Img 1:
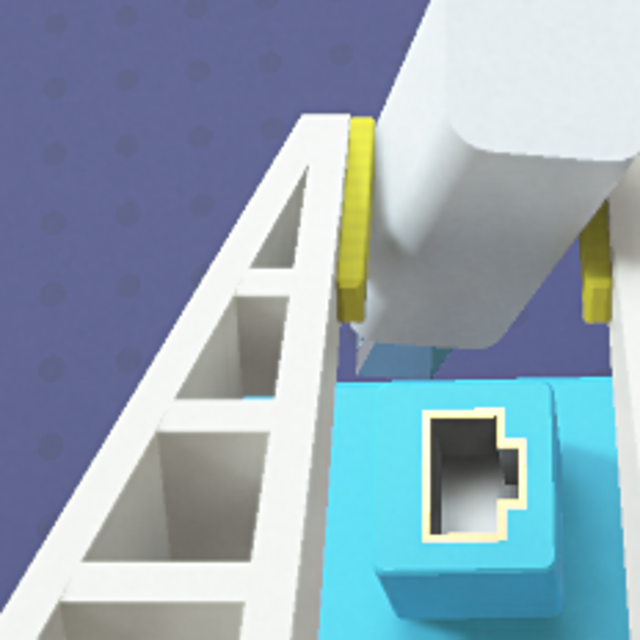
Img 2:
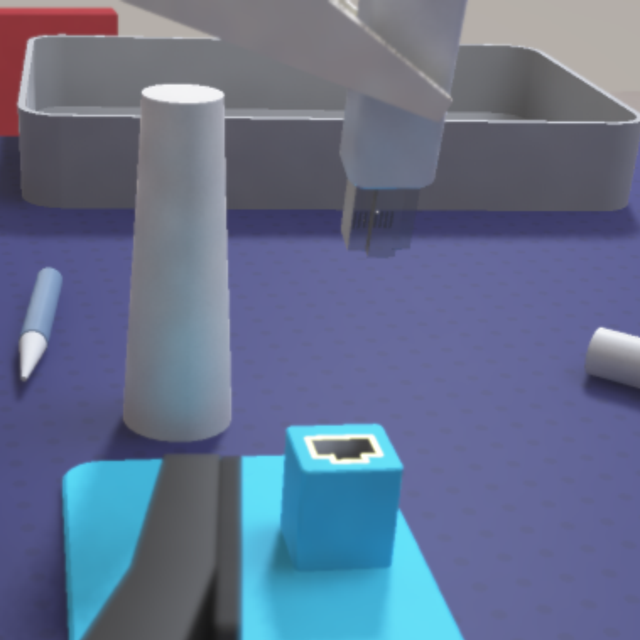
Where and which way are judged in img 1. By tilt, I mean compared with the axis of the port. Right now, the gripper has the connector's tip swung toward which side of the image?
Left
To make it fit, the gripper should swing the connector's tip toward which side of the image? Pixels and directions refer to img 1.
Right
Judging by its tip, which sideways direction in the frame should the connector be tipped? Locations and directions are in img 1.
Right
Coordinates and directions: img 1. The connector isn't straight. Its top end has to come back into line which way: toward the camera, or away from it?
away
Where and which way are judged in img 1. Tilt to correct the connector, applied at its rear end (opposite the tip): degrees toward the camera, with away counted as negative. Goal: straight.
-6°
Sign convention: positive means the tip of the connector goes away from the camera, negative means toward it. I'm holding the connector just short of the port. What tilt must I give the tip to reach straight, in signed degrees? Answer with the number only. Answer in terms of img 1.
-6
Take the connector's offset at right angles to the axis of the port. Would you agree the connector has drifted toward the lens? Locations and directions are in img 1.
No
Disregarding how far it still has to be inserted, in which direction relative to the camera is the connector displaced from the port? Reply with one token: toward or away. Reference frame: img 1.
away
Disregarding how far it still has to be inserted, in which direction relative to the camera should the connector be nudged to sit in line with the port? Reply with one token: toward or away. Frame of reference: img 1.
toward
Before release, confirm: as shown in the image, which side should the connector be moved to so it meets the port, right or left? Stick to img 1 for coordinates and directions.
Right
